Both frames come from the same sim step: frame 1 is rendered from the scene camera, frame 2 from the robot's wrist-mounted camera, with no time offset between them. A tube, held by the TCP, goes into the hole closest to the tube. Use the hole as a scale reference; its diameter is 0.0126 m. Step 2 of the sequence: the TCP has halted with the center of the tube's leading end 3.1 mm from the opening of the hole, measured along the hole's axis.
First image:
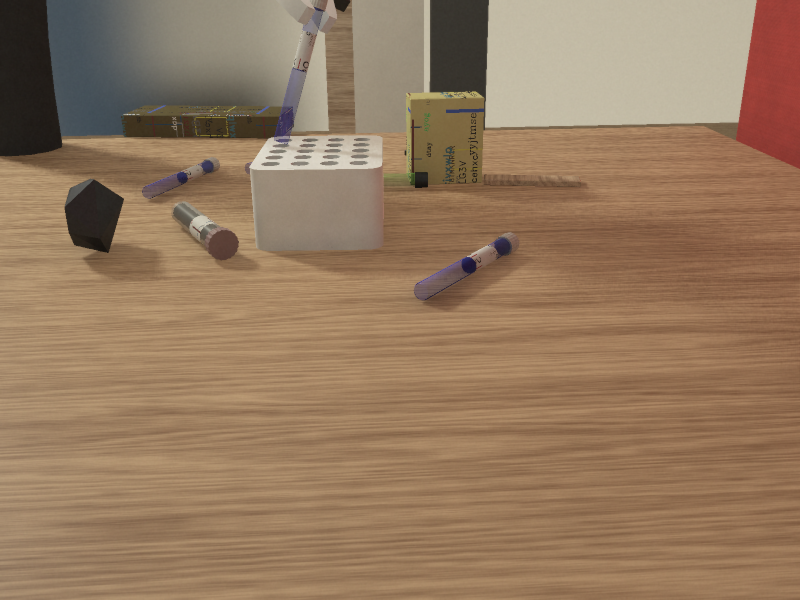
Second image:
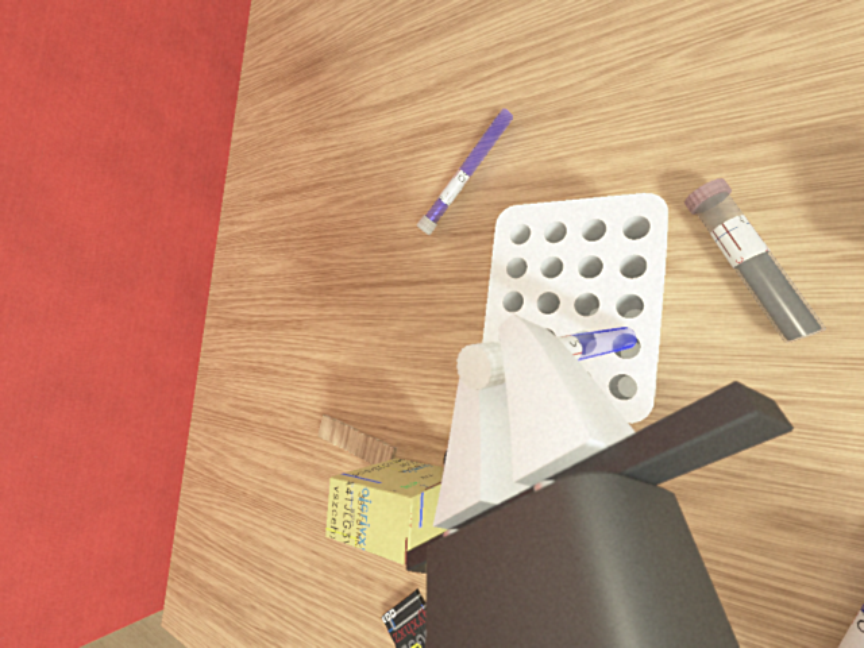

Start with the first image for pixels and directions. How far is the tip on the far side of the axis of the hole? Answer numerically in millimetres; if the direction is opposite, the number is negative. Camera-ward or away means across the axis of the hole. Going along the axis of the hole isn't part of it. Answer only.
-3.8
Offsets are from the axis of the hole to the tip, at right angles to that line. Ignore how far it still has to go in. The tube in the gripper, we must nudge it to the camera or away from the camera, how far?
Away from the camera, 3.8 mm.
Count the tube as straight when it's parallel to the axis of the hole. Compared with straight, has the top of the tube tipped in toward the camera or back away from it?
It has tipped 10 degrees back away from the camera.
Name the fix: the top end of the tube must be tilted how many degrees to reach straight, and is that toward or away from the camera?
10 degrees toward the camera
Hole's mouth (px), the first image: (281, 145)
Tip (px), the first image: (280, 142)
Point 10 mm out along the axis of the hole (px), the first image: (280, 132)
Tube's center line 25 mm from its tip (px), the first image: (289, 108)
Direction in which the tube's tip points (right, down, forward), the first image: [-0.28, 0.95, 0.17]
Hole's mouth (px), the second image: (626, 346)
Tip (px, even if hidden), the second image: (625, 337)
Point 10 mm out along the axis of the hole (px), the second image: (624, 344)
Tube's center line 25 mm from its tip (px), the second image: (601, 342)
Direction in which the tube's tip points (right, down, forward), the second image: [0.75, -0.06, 0.66]
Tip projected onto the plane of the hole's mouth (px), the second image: (626, 338)
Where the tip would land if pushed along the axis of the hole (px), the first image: (280, 146)
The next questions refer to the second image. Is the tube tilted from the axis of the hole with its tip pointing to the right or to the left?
Right
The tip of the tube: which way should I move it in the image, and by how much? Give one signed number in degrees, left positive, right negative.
19°
